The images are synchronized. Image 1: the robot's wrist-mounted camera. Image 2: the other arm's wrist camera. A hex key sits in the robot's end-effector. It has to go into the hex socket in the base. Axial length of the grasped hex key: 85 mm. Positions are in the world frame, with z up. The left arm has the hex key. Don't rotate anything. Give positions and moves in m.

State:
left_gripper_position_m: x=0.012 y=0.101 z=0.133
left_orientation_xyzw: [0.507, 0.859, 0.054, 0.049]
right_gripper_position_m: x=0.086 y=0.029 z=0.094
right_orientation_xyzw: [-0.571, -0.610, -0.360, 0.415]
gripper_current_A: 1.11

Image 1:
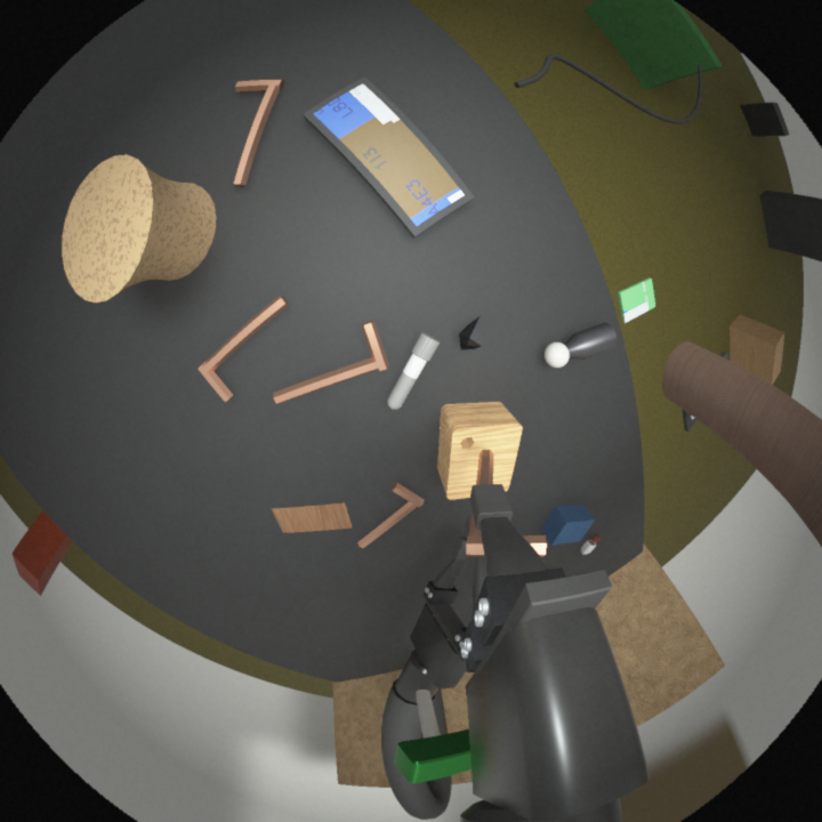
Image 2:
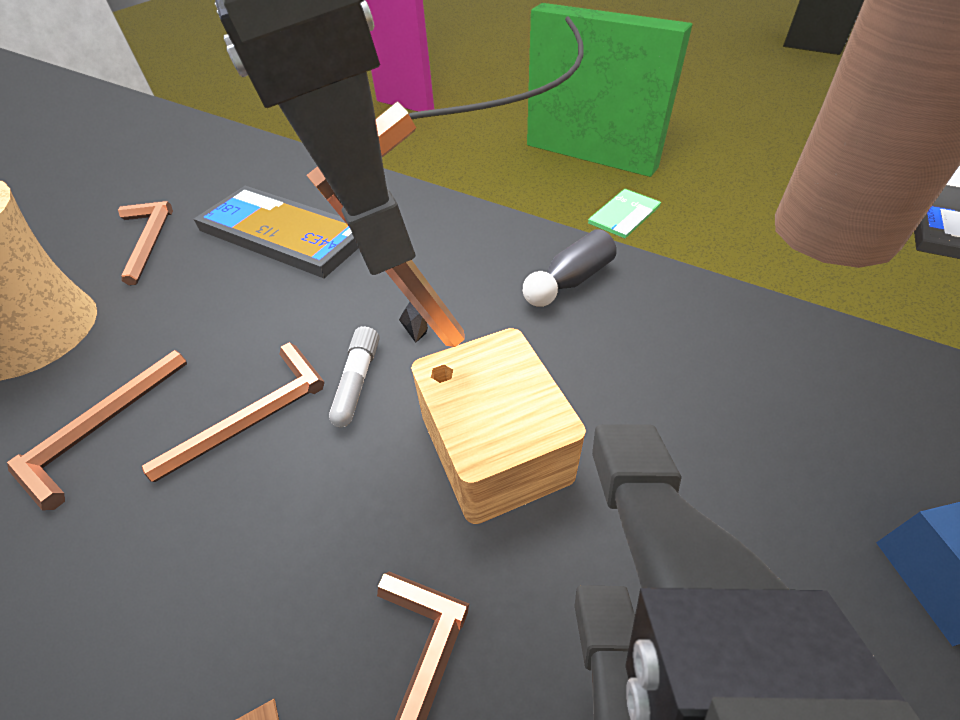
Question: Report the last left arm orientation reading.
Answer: [0.507, 0.859, 0.054, 0.049]
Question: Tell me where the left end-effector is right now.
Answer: x=0.012 y=0.101 z=0.133
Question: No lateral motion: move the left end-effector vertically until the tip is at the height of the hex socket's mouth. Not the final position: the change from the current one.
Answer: x=0.000 y=0.000 z=-0.017
